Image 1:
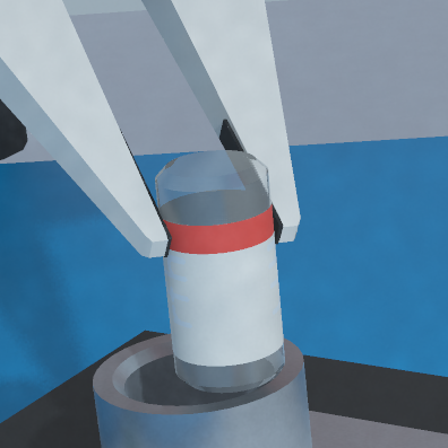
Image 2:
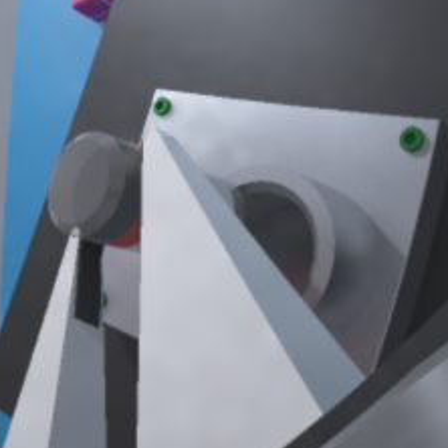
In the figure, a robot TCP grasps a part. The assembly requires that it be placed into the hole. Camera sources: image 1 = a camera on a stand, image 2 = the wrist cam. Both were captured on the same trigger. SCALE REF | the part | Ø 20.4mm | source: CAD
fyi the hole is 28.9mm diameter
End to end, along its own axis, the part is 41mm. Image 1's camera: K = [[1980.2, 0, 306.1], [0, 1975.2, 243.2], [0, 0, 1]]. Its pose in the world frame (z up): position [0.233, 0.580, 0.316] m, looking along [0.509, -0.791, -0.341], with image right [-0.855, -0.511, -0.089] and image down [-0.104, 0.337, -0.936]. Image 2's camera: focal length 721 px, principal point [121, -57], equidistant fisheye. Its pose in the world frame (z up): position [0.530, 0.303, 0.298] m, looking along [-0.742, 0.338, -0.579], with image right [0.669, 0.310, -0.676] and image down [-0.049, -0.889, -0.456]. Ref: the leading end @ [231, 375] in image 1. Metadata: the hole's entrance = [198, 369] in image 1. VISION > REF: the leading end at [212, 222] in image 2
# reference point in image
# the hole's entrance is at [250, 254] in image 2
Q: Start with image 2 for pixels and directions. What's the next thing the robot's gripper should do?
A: Move the part 4.5 mm down in the image and 10.8 mm towards the camera. Then guide it straight in.

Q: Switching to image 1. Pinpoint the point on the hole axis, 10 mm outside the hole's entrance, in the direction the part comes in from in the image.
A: [192, 320]

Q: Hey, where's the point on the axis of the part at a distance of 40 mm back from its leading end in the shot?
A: [211, 170]

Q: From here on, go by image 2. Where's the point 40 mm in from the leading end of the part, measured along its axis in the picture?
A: [81, 182]

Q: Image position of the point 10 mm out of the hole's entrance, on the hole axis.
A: [223, 247]

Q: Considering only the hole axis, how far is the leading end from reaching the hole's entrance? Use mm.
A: 2.4 mm

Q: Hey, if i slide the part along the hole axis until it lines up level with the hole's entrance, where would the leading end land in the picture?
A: [218, 224]

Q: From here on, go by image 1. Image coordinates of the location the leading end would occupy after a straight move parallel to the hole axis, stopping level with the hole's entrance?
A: [232, 386]

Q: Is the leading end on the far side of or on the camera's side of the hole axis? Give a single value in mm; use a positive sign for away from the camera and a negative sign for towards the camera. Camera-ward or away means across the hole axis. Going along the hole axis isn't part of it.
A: -10.0
